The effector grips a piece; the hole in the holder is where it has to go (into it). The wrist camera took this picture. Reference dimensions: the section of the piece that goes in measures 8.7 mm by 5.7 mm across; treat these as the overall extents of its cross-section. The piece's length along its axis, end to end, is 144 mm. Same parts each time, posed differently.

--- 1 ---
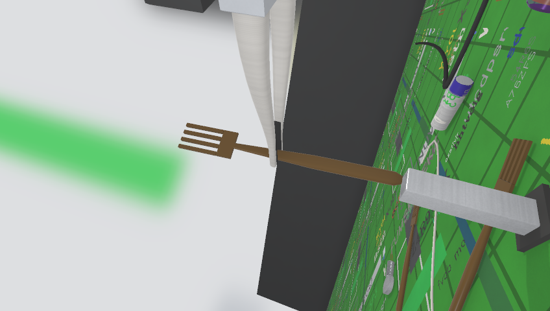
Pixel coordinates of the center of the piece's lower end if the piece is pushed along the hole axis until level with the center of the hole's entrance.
[404, 180]

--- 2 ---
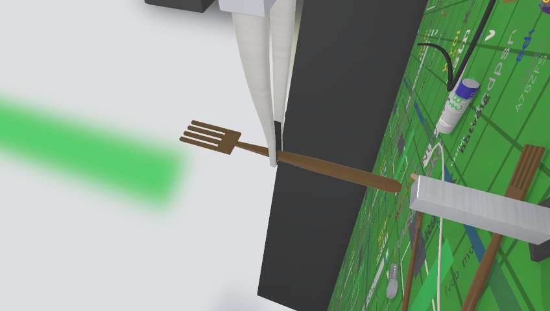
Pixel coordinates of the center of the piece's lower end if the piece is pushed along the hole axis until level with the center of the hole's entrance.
[414, 191]

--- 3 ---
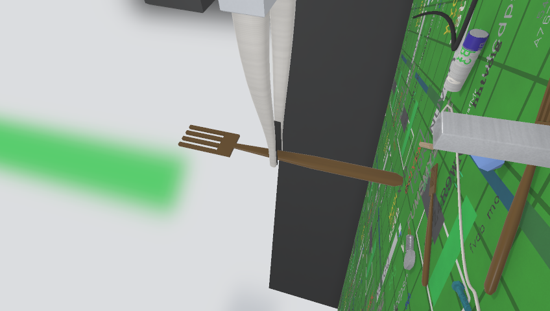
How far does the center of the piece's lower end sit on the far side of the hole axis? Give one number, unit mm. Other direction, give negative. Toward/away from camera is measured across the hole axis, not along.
11.2
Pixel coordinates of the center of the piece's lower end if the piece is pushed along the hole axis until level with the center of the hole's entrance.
[419, 184]

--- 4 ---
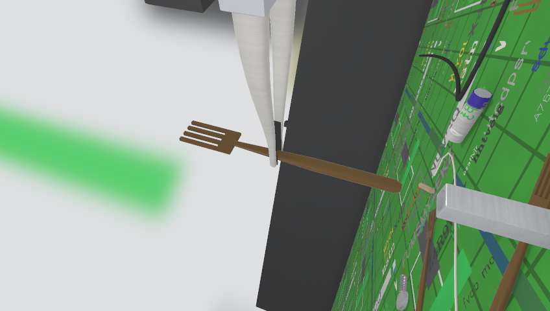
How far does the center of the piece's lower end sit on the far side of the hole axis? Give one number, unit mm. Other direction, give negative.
-0.9
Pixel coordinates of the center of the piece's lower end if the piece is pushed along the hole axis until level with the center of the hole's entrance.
[441, 199]

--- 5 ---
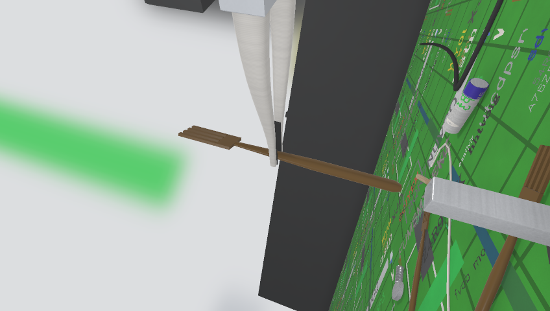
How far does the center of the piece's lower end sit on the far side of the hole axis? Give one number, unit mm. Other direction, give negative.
2.6
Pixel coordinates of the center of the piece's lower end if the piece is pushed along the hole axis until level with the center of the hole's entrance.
[426, 195]

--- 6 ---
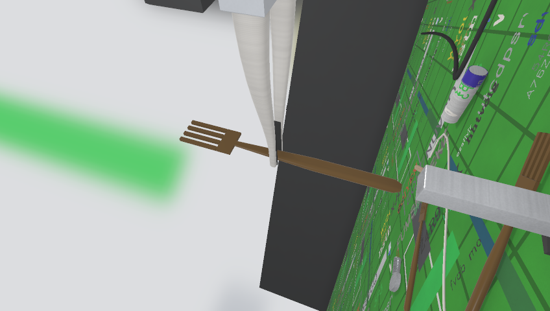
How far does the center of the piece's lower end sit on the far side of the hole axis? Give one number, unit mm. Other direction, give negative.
8.8
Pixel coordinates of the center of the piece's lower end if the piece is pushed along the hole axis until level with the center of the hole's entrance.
[413, 191]

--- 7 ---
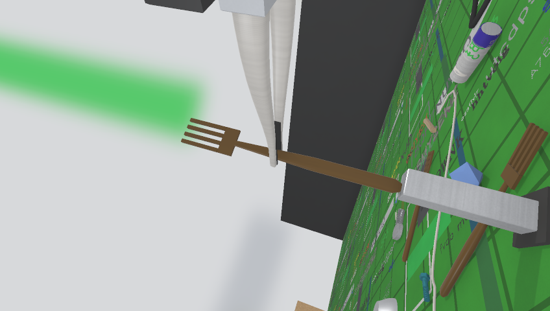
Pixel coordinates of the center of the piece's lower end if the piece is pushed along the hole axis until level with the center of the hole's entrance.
[401, 188]

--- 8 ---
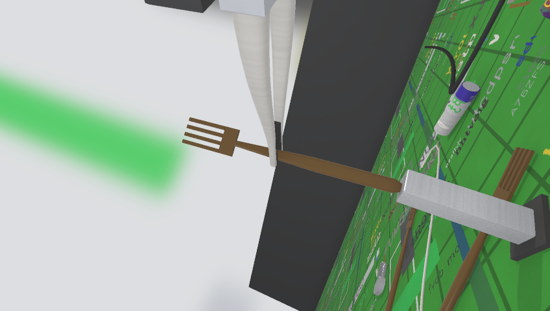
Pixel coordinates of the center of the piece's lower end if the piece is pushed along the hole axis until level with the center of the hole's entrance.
[401, 188]
